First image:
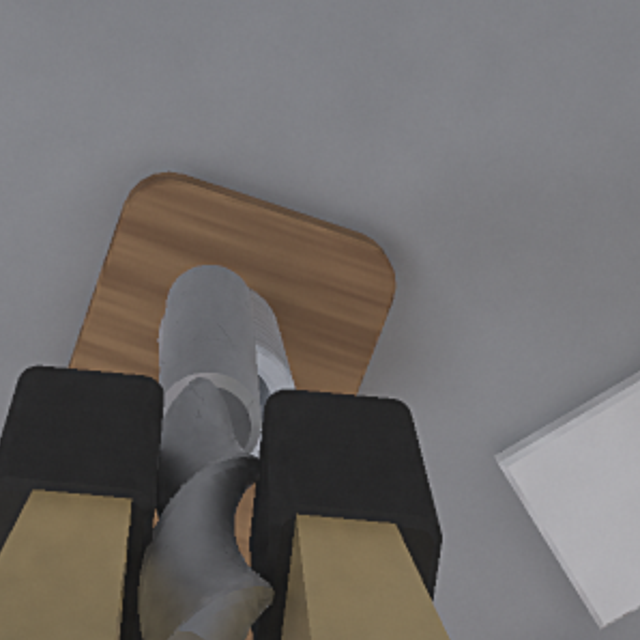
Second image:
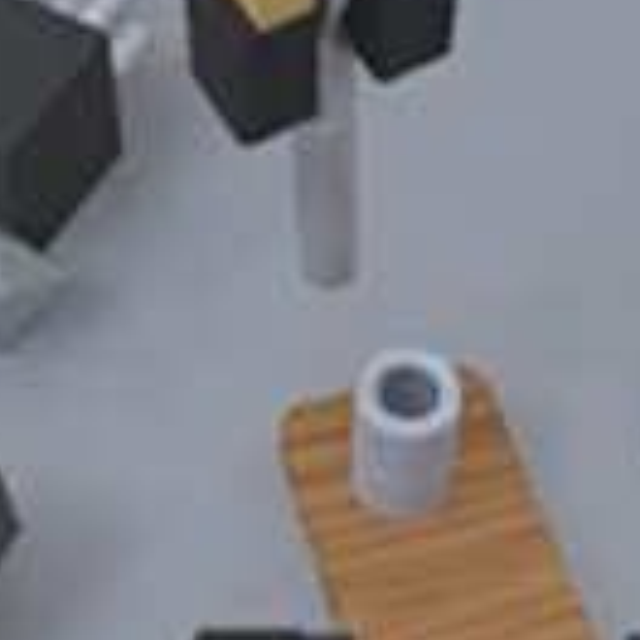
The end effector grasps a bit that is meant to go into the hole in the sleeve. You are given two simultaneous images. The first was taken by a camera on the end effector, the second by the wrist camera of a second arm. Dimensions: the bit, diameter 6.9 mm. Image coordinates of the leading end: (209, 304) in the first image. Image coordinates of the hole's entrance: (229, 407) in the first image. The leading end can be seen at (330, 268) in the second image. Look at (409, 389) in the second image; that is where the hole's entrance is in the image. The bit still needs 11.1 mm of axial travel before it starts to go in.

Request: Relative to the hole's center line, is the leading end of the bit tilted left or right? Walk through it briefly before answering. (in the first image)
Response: Leading end at (209, 304)
50 mm back along its center line: (206, 565)
If it were straight, that would be at (249, 571)
The difference has a component of 41.5 px left
At about 19.21 px/mm, that's 41.5 / 19.21 = 2.2 mm
Its back end leans asin(2.2 / 50) = 3° that way, so its leading end points right
So: right

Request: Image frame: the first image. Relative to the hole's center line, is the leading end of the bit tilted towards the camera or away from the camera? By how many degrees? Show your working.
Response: Leading end at (209, 304)
50 mm back along its center line: (206, 565)
If it were straight, that would be at (249, 571)
The difference has a component of 12.3 px towards the camera
At about 17.78 px/mm, that's 12.3 / 17.78 = 0.7 mm
Its back end leans asin(0.7 / 50) = 1° that way, so its leading end points away from the camera
So: 1° away

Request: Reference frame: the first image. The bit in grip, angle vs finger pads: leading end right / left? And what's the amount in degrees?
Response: 0°

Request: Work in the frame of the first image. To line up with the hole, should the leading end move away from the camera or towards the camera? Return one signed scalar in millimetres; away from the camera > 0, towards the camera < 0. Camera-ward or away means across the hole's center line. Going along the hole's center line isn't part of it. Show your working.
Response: The first image: leading end at (209, 304), hole at (229, 407)
The second image: leading end at (330, 268), hole at (409, 389)
Let g be the gap along the axis, d the offset away from the first image's camera, and s the offset to the right in the first image
s ≈ -0.4 mm
In the first image it looks -8.3 mm out along the axis: 0.34 g + 0.94 d = -8.3
In the second image it looks 12.5 mm out along the axis: 0.53 g - 0.54 d + 0.65 s = 12.5
Solving: g = 11.0 mm, d = -12.8 mm
So: 12.8
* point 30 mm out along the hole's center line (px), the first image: (252, 548)
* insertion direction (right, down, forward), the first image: [-0.02, -0.25, 0.97]
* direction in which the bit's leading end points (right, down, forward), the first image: [0.03, -0.25, 0.97]
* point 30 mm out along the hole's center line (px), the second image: (424, 230)
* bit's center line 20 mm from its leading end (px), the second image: (325, 157)
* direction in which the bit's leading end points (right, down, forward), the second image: [0.04, 0.57, 0.82]
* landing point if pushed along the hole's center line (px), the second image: (329, 324)
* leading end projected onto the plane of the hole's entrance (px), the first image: (203, 268)
